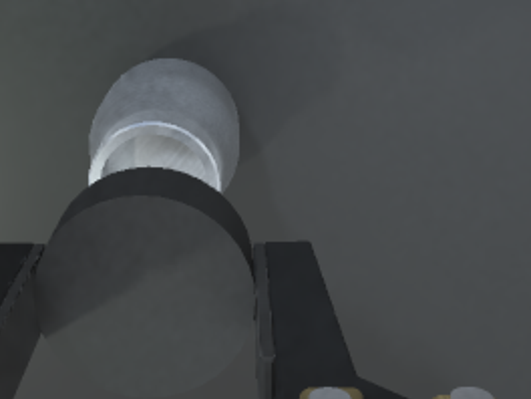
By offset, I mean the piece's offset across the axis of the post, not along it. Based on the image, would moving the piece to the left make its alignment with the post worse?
No
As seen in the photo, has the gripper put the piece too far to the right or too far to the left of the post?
It has put it too far to the right.
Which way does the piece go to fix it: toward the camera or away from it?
Away from the camera, 1 mm.
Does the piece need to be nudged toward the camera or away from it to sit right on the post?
Away from it
